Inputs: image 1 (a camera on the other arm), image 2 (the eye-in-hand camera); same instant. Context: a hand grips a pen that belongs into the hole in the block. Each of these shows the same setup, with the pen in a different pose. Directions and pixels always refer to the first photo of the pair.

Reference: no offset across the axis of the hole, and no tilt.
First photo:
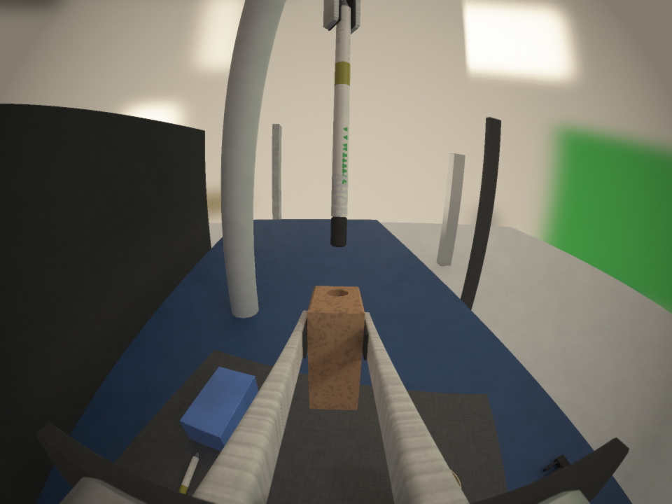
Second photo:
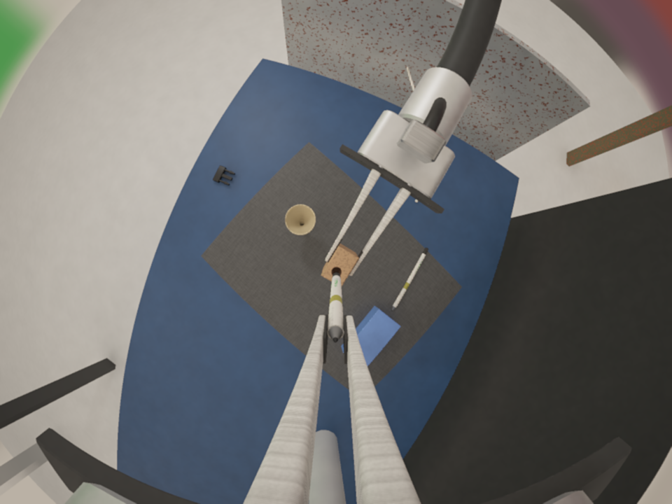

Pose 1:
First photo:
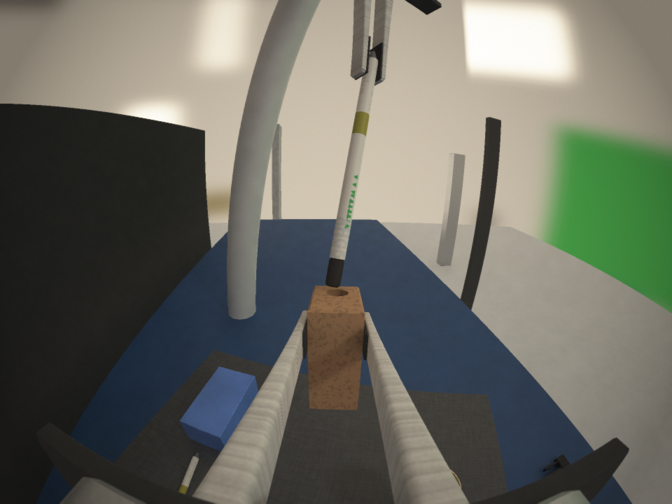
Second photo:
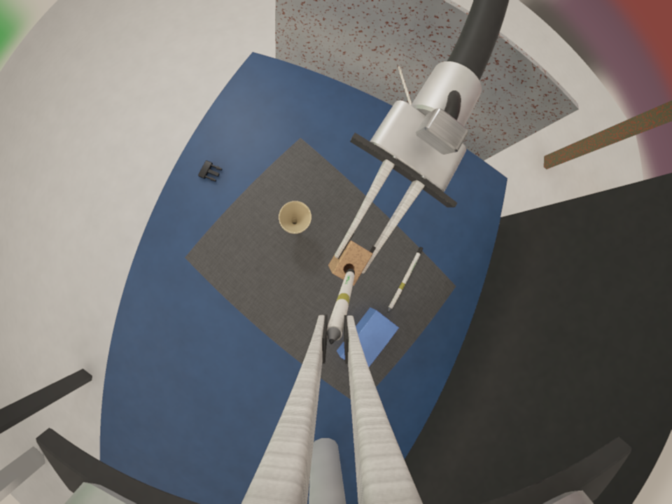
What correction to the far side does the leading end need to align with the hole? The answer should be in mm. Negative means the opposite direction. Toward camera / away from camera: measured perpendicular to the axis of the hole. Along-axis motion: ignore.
-2
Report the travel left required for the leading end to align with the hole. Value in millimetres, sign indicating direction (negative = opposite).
-2
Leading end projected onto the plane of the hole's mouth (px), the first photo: (332, 291)

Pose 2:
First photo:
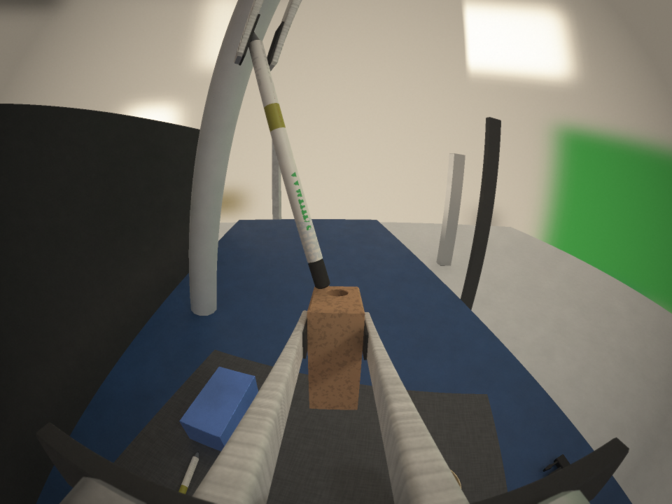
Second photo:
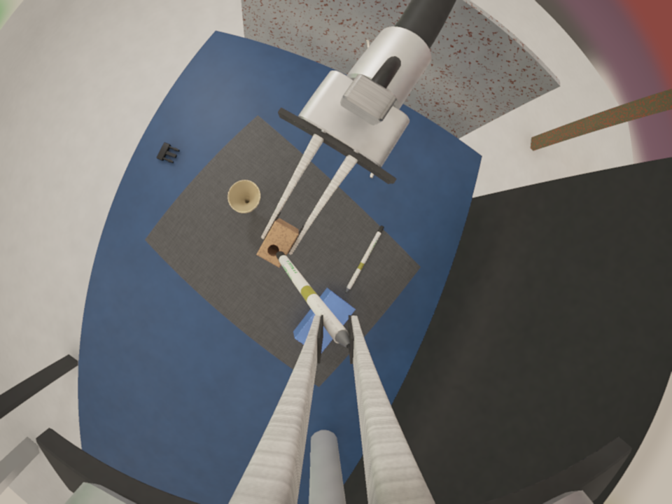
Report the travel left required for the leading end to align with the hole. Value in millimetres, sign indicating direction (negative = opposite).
-7
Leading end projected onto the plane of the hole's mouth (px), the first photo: (323, 292)

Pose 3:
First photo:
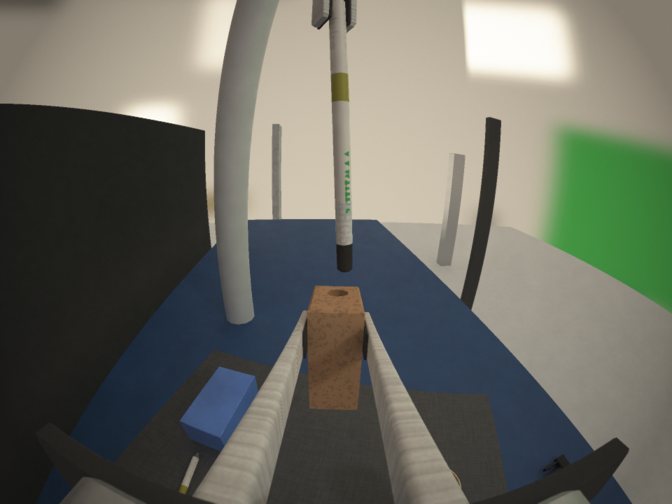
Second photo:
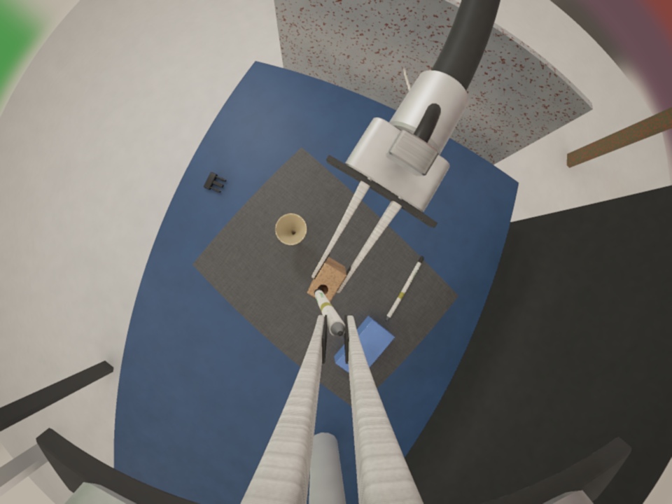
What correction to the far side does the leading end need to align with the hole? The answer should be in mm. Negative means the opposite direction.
-2
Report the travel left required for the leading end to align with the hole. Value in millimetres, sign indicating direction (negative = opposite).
+3
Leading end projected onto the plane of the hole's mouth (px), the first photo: (344, 291)

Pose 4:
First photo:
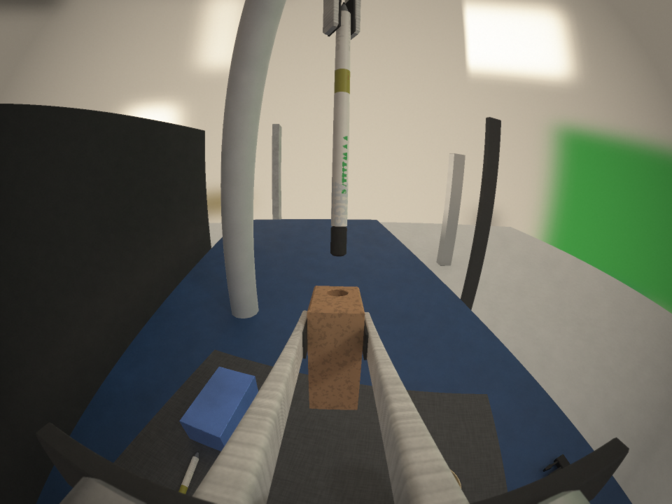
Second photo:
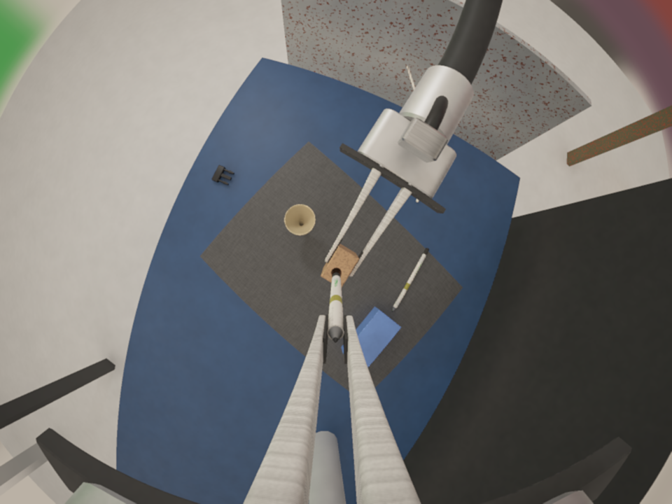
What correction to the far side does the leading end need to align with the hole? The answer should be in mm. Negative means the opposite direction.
0
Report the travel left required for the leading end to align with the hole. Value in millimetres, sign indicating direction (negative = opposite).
0
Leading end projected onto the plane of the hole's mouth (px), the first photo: (337, 292)

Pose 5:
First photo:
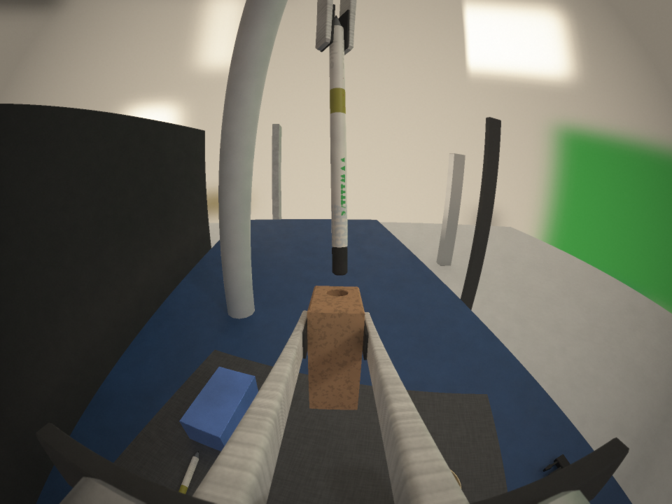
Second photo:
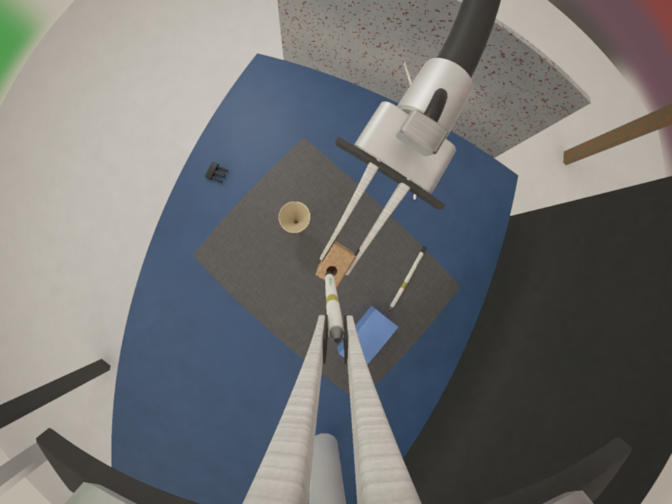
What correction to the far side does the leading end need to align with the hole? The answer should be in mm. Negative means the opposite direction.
-3
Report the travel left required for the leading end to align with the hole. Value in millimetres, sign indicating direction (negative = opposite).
+1
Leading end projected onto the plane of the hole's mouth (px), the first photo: (339, 290)
